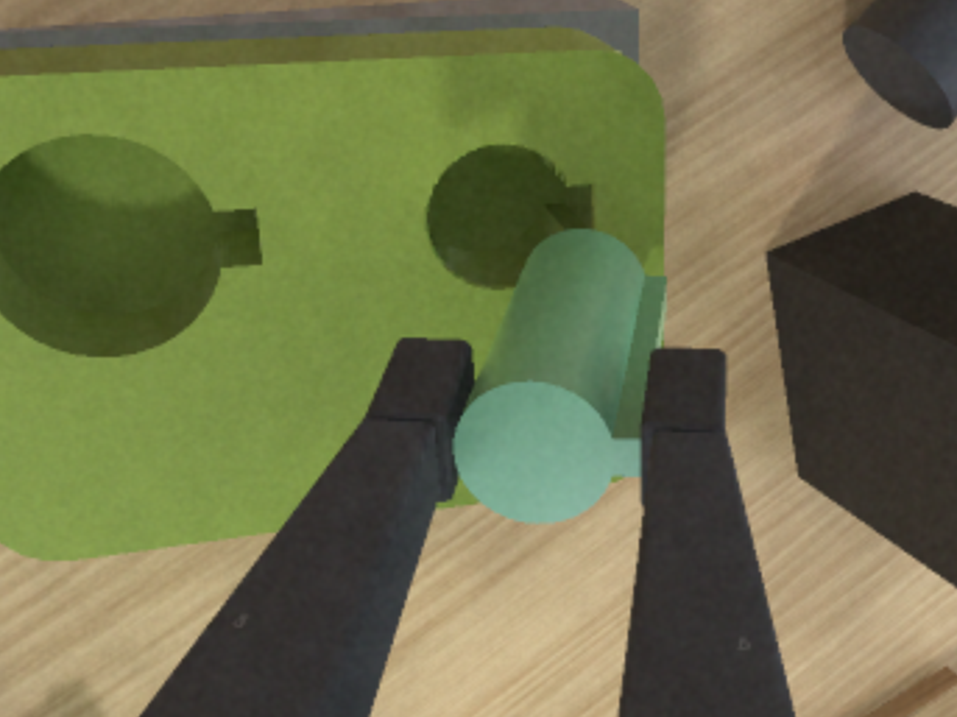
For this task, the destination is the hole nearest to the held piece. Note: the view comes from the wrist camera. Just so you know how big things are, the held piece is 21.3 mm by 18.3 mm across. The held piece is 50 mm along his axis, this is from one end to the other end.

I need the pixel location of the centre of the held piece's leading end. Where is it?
(584, 288)
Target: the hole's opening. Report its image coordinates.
(501, 217)
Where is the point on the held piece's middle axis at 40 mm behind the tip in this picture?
(545, 415)
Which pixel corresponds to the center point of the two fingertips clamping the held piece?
(562, 384)
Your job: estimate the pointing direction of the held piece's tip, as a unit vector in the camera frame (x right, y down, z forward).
[0.05, -0.44, 0.90]
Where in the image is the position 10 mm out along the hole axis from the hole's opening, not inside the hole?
(516, 237)
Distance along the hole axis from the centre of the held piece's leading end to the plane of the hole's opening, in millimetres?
3.5 mm
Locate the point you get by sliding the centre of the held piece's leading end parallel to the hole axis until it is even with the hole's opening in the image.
(578, 281)
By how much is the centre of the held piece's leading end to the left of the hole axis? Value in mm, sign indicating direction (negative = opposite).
-10.8
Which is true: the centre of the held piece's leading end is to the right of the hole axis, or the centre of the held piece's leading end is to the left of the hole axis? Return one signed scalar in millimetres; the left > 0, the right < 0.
-10.8
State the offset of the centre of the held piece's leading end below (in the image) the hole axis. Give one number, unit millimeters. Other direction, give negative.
10.7
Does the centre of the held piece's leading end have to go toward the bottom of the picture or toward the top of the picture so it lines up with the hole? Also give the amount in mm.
up, 10.7 mm
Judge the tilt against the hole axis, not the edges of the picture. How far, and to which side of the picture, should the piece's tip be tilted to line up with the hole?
21.1° to the left
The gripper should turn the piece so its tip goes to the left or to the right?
So the tip goes to the left.
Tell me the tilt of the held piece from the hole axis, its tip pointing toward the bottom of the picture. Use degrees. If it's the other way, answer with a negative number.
-2.4
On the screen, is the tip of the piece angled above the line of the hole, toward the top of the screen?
Yes
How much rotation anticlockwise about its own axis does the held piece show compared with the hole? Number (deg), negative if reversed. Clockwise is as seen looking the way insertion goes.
0.0
